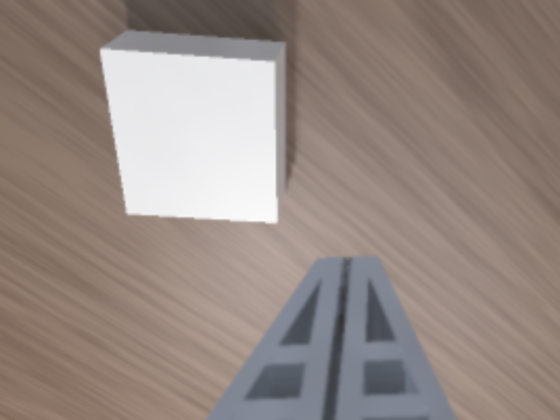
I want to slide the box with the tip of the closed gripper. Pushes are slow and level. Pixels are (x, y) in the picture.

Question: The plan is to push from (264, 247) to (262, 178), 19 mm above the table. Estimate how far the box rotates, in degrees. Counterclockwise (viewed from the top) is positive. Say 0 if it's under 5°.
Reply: 16
